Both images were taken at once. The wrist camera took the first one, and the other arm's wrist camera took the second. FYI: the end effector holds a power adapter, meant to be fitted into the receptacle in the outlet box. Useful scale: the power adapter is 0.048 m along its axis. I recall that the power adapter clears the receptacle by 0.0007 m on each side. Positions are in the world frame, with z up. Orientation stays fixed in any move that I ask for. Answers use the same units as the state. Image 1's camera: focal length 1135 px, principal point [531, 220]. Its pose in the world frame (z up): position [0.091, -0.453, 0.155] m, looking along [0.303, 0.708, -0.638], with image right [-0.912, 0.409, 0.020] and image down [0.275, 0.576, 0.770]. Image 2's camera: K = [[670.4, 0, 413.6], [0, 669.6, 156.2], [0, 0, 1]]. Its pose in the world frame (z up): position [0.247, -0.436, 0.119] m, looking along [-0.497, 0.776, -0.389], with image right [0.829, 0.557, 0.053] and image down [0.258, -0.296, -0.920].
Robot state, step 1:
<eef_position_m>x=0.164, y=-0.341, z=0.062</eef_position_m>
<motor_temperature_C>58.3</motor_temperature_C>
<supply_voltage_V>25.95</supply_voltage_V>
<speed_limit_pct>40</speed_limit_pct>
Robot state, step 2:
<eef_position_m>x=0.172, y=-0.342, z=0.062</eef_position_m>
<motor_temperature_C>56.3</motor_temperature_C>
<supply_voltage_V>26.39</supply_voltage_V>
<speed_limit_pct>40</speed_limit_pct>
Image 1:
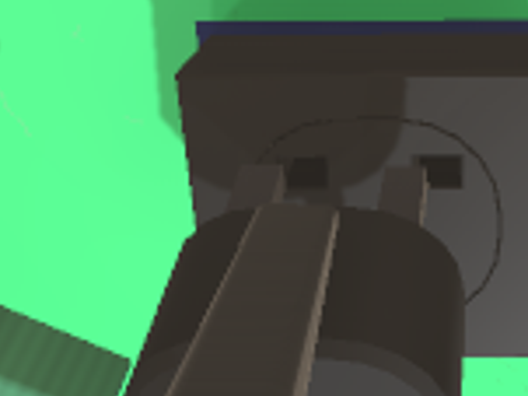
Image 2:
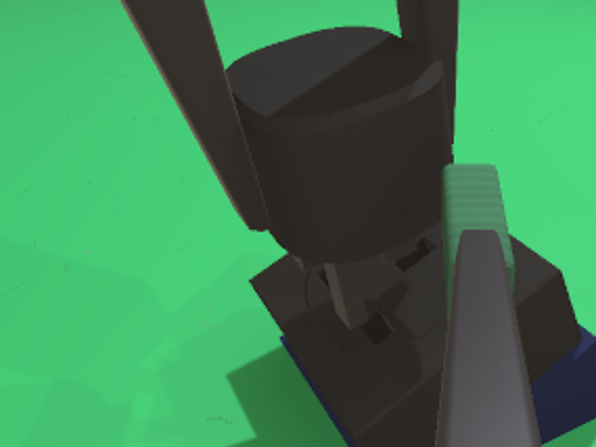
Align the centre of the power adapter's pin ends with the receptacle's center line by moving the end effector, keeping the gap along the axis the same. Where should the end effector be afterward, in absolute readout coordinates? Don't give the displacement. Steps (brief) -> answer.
Now at x=0.172, y=-0.342, z=0.062
Move by x=-0.002, y=0.005, z=0.002
x: 0.172 - 0.002 = 0.170
y: -0.342 + 0.005 = -0.337
z: 0.062 + 0.002 = 0.064
So: x=0.170, y=-0.337, z=0.064
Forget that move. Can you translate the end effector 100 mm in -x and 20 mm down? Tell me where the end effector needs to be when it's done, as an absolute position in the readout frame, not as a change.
x=0.072, y=-0.342, z=0.042
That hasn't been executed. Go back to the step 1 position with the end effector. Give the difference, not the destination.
x=-0.008, y=0.001, z=0.000
